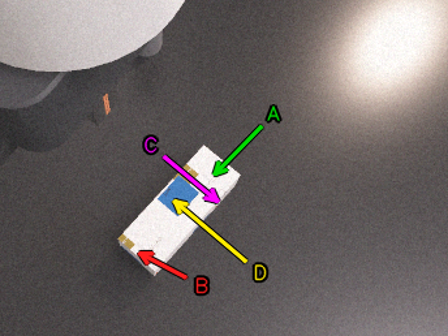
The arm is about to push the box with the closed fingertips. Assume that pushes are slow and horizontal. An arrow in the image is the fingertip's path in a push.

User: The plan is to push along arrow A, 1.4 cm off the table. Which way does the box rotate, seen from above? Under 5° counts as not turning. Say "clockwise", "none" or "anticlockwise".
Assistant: none
